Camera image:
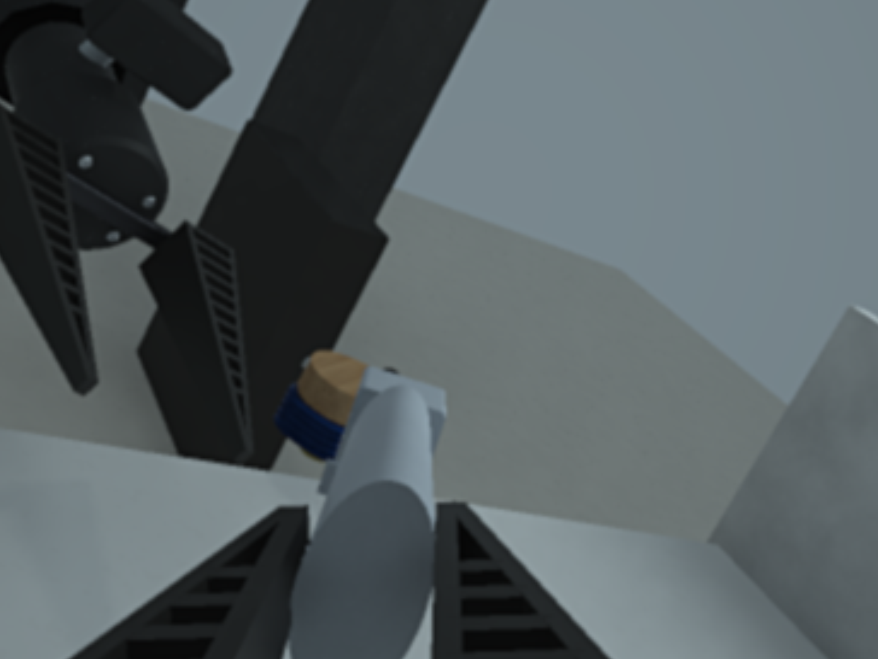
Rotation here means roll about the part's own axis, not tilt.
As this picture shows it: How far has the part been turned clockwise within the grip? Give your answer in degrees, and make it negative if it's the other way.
19
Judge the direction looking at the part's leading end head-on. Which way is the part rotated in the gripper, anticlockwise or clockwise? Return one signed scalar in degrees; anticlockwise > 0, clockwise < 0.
19
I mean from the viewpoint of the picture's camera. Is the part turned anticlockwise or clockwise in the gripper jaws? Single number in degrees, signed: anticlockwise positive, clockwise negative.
-19
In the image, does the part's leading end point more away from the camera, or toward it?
away
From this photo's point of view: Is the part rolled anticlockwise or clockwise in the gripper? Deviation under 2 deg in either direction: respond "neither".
clockwise
